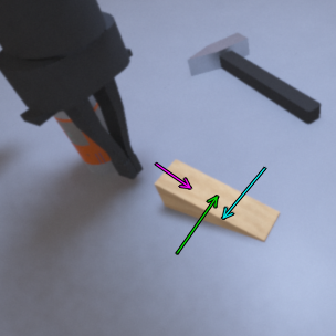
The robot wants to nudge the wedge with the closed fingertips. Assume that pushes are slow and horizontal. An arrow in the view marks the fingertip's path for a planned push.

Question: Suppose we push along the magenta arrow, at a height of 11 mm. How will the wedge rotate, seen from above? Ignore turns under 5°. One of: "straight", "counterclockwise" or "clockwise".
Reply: straight

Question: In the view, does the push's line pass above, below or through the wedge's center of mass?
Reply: Through it

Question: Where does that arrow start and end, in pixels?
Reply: From [156, 164] to [189, 187]
